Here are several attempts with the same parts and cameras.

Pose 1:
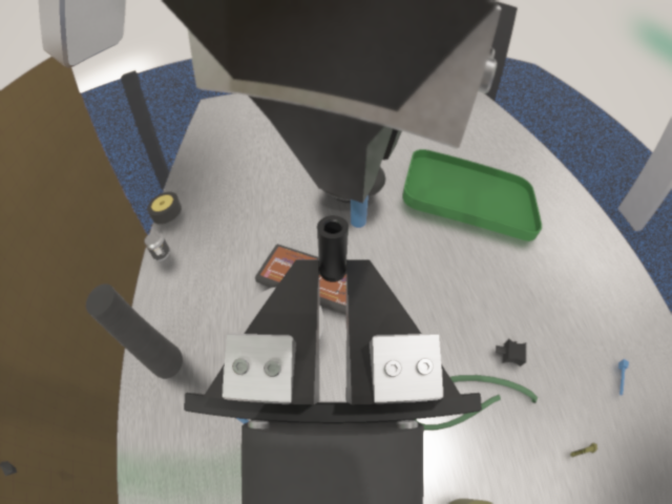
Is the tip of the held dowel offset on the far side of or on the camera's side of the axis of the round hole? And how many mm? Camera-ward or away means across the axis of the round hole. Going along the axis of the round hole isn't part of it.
2.1 mm to the far side
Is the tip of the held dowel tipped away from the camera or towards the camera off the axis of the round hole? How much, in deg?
5° away
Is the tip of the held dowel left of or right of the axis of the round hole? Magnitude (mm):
7.6 mm right
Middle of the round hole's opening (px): [332, 226]
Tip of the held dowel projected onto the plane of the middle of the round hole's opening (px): [358, 222]

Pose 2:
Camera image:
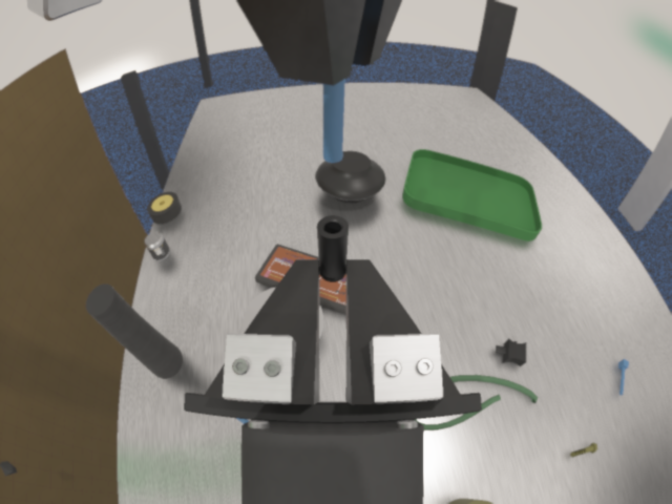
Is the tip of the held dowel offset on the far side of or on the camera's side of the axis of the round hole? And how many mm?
0.0 mm
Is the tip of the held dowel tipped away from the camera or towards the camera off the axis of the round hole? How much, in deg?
1° towards
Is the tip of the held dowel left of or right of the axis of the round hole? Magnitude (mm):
0.0 mm
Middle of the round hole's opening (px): [332, 226]
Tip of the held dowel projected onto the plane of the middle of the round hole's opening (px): [332, 226]

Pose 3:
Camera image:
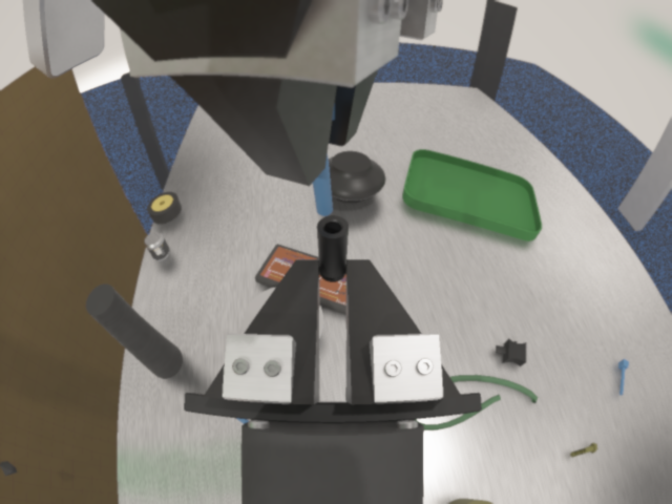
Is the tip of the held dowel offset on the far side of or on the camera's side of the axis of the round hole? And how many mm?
2.5 mm to the far side
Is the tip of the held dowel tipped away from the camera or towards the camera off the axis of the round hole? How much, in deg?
6° away
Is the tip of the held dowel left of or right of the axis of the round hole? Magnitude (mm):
2.3 mm left
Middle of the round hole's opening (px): [332, 226]
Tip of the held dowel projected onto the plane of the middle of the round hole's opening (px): [324, 220]
